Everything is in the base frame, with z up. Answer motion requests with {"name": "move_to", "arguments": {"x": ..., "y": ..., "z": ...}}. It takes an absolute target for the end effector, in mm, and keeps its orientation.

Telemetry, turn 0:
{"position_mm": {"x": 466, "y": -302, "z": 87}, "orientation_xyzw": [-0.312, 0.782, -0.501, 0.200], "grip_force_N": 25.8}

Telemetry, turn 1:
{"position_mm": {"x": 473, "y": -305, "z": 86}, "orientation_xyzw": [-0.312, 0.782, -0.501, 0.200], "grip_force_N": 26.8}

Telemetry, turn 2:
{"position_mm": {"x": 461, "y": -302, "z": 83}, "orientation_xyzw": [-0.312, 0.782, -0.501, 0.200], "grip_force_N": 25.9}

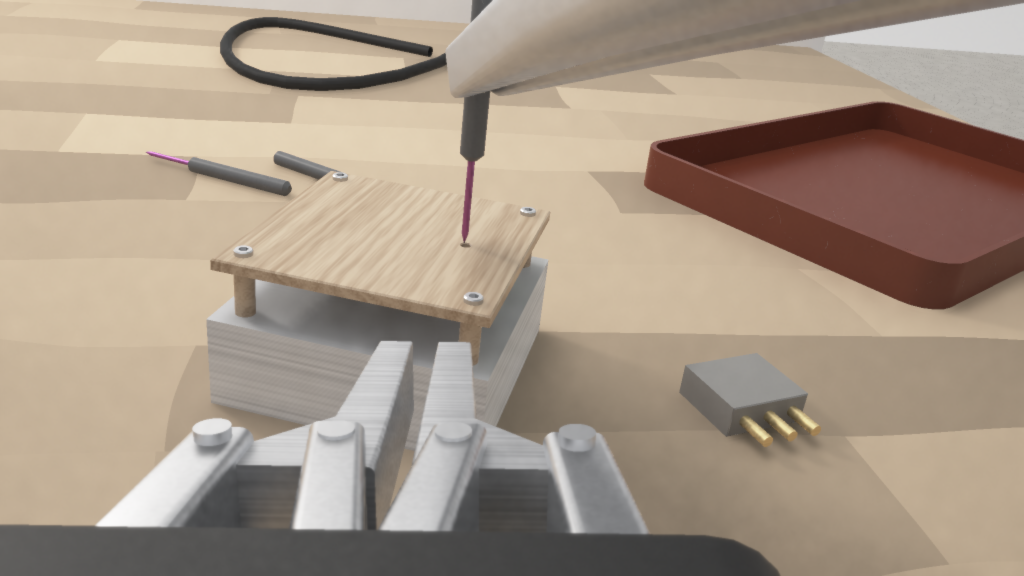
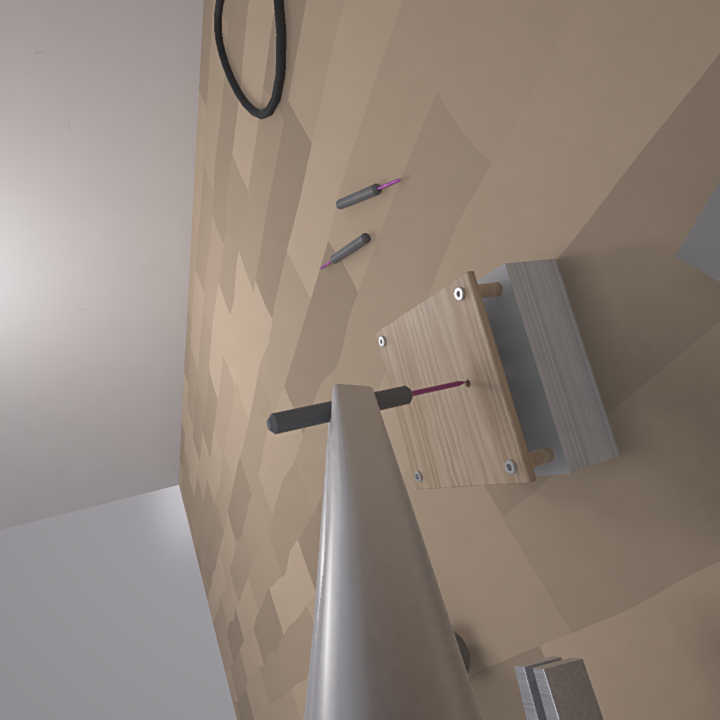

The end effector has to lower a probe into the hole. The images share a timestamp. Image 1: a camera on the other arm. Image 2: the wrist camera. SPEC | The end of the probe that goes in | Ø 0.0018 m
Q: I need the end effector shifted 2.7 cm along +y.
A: {"name": "move_to", "arguments": {"x": 461, "y": -275, "z": 83}}
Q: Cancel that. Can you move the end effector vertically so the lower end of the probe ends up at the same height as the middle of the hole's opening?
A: {"name": "move_to", "arguments": {"x": 461, "y": -302, "z": 83}}
